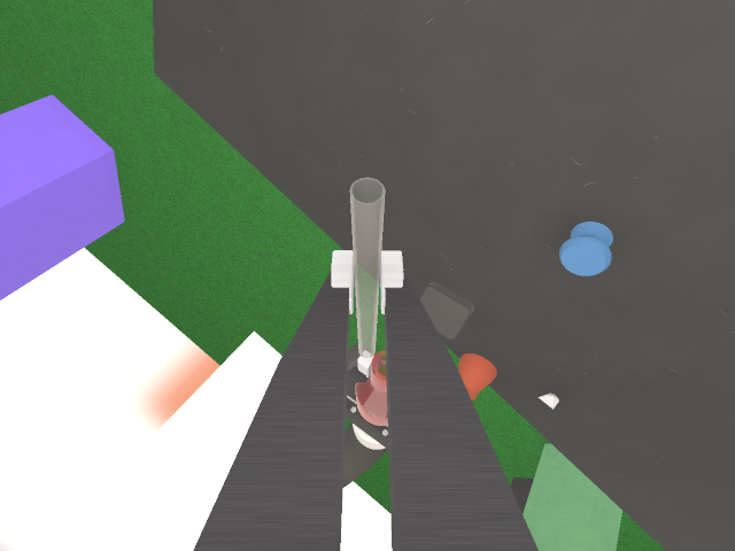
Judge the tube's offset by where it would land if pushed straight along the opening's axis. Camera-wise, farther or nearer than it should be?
Farther
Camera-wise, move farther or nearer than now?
Nearer
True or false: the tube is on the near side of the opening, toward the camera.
False
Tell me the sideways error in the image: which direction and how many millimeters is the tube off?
Left, 13.5 mm
